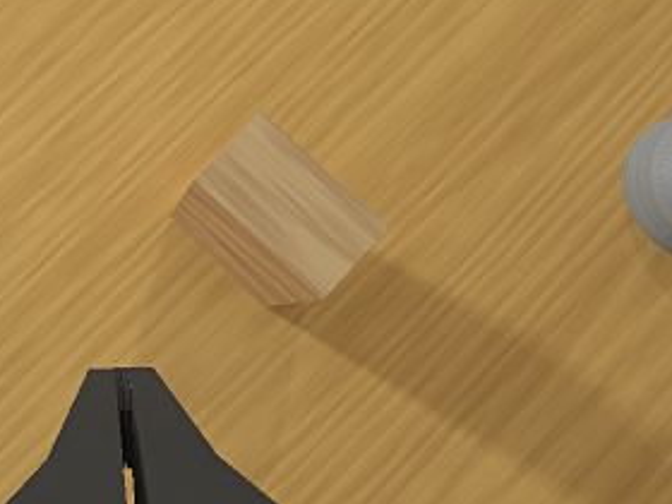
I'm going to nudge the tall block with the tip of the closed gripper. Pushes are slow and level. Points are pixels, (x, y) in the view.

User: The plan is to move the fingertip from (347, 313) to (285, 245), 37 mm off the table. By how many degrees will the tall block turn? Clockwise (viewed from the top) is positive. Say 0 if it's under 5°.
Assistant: 0
